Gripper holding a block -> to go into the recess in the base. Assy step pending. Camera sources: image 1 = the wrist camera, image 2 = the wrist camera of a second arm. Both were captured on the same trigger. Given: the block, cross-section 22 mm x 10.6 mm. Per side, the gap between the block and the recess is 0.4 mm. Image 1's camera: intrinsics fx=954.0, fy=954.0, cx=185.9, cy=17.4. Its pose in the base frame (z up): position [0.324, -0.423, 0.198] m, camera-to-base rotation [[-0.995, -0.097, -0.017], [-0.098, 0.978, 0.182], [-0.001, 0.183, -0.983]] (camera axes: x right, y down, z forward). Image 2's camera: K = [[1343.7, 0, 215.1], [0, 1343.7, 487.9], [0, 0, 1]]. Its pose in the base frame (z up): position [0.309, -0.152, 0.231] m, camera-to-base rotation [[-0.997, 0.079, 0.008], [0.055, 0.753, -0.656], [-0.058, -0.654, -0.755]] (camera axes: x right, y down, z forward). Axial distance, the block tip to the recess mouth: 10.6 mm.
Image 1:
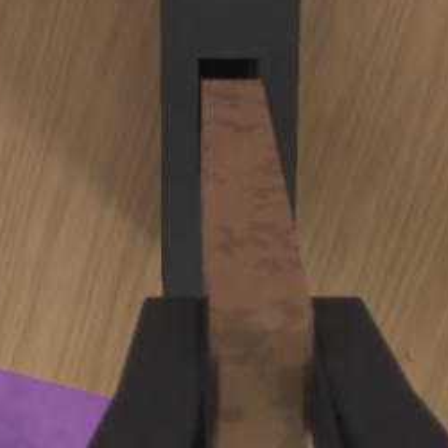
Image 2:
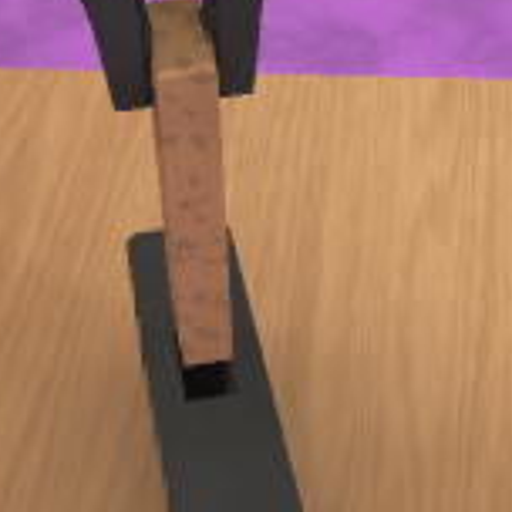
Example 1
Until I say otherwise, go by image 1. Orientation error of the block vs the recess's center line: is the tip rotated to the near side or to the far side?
Near side
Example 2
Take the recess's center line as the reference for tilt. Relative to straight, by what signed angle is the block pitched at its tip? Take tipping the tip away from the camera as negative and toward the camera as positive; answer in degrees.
+5°
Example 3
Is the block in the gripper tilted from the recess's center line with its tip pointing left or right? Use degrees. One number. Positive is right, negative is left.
+1
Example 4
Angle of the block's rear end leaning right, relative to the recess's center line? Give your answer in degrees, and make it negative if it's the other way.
-1
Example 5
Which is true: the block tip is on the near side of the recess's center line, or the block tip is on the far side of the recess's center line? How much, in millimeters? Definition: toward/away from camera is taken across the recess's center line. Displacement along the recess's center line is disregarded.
0.4 mm to the far side
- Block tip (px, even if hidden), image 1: (230,135)
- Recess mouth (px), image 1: (227,116)
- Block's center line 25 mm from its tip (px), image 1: (237,197)
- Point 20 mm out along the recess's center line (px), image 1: (232,150)
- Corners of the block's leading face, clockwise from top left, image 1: (206,83), (255,83), (253,186), (206,186)
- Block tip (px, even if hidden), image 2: (201,328)
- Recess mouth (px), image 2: (204,361)
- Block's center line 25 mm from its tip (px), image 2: (194,244)
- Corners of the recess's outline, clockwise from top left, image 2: (172,331), (221,324), (237,393), (186,401)
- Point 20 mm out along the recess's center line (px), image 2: (198,294)
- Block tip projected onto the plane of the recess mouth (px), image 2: (204,363)
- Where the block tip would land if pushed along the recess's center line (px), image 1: (227,118)
